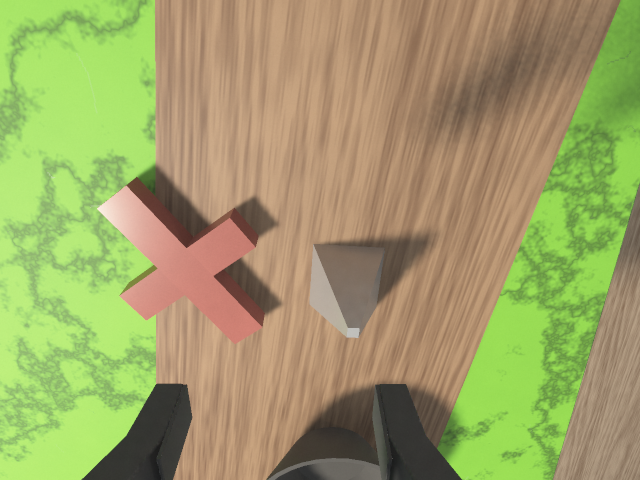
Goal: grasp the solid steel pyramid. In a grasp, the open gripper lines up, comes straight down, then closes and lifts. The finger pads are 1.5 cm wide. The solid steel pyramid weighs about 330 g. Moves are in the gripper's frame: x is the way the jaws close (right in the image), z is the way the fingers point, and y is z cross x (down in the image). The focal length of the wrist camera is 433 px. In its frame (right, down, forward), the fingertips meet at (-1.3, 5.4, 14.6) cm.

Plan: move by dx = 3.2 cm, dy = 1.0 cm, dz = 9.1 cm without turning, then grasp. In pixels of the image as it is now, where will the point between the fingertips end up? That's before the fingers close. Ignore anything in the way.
(352, 284)

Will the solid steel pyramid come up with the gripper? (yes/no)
no

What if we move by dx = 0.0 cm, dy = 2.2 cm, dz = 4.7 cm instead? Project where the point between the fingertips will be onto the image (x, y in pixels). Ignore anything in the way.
(290, 355)

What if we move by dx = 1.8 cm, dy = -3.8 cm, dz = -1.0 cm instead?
(341, 328)

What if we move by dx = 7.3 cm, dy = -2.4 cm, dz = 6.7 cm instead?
(450, 248)
